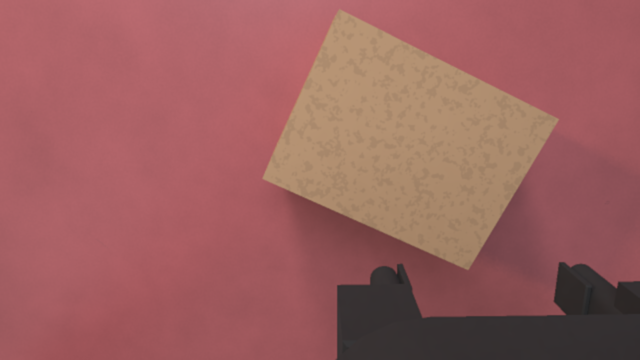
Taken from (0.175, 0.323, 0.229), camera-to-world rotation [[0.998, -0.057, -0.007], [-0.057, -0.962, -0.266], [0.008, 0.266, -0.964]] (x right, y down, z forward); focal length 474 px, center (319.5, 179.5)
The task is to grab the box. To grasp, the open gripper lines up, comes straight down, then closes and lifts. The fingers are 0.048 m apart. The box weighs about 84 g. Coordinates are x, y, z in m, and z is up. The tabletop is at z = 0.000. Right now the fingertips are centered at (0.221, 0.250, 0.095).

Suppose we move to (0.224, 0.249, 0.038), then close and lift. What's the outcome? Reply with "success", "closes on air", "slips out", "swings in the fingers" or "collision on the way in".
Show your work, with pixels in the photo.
Open fingertips: (385, 222) and (497, 220)
Their height above the table: 0.038 m
Way in: a finger hits the box at (388, 234).
Answer: collision on the way in
